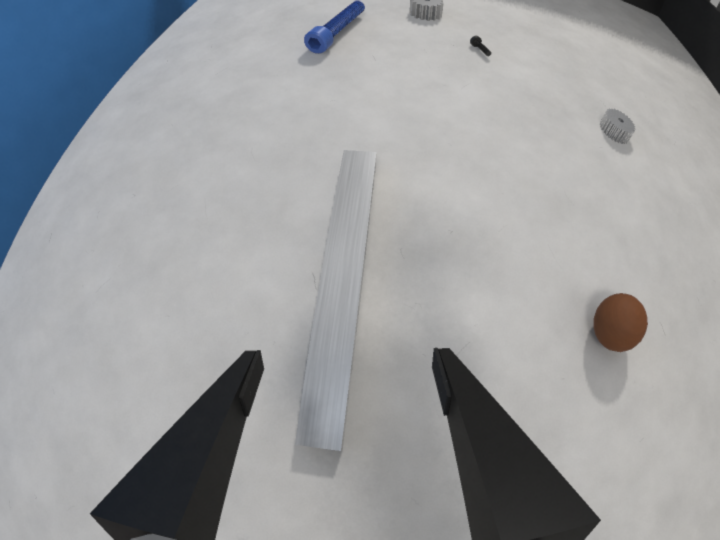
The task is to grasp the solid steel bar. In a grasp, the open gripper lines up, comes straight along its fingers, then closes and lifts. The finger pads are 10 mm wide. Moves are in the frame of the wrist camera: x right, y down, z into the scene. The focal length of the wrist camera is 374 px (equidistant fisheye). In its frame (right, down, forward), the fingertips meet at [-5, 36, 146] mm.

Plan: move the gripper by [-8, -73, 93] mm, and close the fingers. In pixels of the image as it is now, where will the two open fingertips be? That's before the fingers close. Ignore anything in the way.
[286, 213] and [392, 210]

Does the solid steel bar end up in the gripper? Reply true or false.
false

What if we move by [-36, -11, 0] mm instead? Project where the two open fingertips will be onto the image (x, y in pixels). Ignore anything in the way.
[182, 329] and [341, 331]

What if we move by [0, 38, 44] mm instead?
[286, 407] and [414, 406]
